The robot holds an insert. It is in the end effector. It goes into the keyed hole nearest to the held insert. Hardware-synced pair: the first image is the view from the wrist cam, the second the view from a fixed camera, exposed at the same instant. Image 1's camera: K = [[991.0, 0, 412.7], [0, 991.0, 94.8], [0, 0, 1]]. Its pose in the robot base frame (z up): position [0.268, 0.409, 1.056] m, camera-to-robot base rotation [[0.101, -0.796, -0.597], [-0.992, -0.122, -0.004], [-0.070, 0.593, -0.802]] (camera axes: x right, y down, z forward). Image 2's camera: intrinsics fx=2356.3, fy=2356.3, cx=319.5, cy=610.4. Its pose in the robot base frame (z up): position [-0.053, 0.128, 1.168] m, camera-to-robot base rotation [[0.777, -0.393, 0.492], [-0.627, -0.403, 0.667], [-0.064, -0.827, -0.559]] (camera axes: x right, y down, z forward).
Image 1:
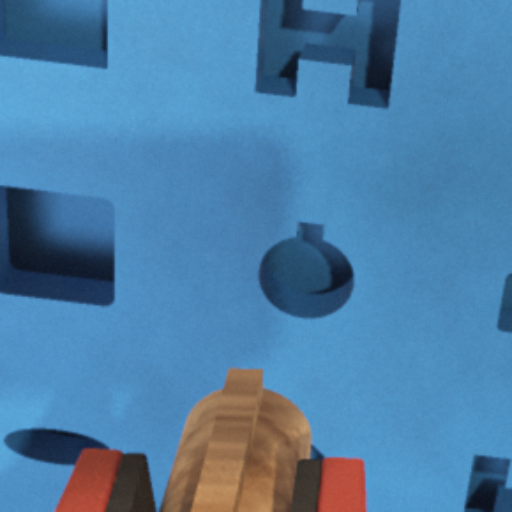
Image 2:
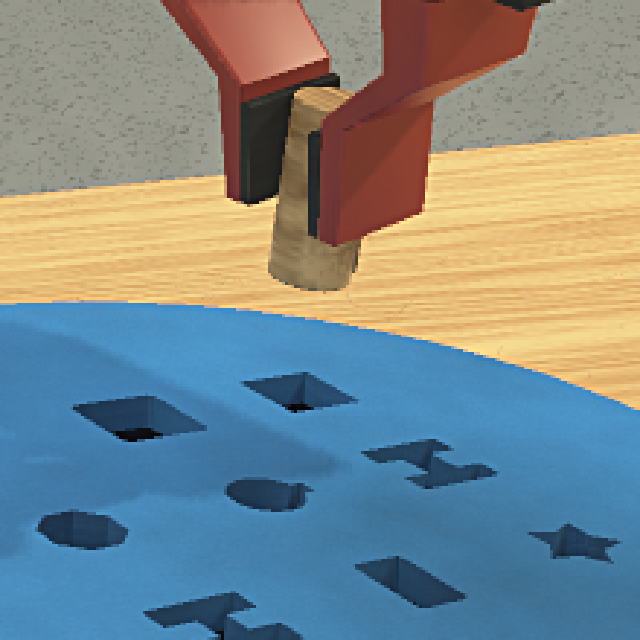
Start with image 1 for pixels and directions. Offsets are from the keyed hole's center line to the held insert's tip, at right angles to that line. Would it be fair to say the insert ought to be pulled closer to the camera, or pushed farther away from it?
pushed

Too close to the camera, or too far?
Too close.

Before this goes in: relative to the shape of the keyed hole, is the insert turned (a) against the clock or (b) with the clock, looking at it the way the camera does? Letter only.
a

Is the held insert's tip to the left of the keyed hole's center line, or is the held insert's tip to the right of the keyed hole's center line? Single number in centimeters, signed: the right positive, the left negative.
-0.2
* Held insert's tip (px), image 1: (248, 435)
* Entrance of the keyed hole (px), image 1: (306, 278)
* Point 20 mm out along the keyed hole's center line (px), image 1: (285, 360)
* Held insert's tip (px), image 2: (308, 276)
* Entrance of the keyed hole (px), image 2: (266, 494)
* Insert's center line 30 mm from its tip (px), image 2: (336, 106)
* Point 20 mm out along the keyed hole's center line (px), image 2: (279, 388)
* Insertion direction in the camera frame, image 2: [-0.13, 0.90, 0.42]
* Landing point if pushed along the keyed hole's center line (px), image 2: (281, 488)
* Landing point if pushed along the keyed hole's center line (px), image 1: (299, 252)

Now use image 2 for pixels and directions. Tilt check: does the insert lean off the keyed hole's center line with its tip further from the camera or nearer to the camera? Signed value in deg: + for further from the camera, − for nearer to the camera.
2

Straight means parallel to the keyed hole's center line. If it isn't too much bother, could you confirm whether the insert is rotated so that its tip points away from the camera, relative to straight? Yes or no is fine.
Yes
